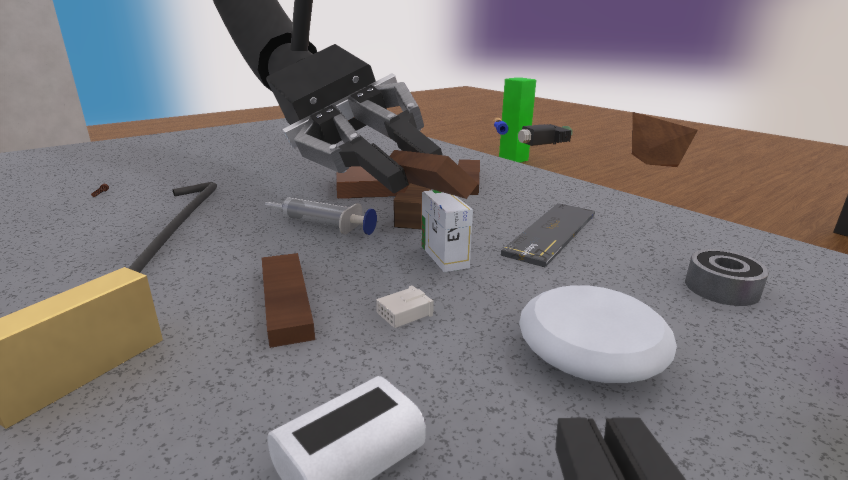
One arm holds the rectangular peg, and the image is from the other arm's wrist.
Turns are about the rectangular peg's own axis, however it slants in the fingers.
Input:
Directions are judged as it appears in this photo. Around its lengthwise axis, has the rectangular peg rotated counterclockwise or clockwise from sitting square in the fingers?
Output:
Counterclockwise

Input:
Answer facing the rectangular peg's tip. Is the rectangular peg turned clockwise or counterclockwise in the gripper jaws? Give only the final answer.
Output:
Counterclockwise

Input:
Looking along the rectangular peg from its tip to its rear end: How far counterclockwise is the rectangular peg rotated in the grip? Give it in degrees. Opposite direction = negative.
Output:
23.6

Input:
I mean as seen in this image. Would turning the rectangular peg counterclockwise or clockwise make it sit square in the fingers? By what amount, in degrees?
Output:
Clockwise, 23.6°
